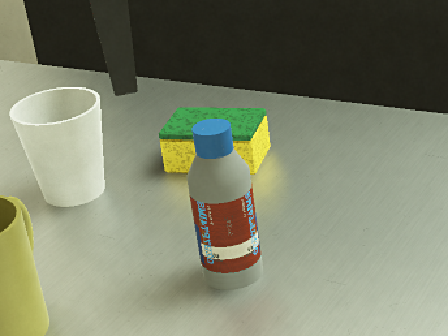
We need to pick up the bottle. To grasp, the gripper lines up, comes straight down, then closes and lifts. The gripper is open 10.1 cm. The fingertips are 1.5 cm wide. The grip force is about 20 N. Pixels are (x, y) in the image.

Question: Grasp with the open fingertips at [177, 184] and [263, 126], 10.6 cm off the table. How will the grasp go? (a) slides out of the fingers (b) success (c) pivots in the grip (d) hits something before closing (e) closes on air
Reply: b
